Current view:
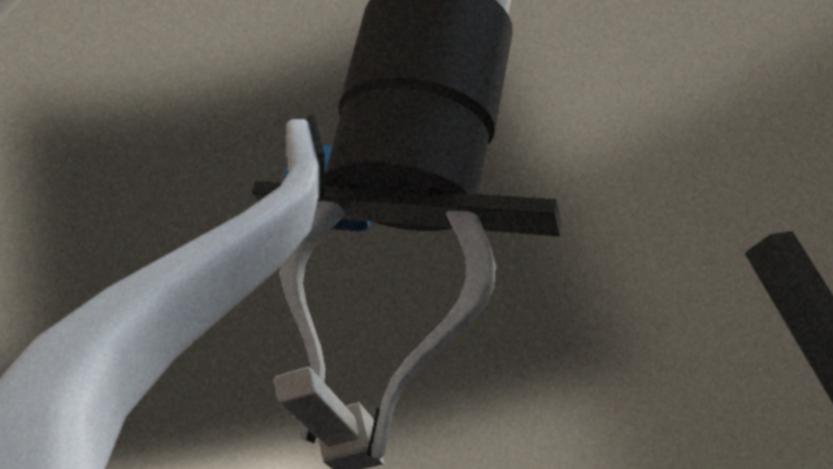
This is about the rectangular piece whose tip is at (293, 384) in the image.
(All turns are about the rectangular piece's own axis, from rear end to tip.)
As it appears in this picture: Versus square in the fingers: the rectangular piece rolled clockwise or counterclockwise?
Counterclockwise

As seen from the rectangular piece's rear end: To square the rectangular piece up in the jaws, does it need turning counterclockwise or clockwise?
Counterclockwise

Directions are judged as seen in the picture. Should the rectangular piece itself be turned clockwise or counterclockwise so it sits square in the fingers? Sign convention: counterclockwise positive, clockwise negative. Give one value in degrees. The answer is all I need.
-28
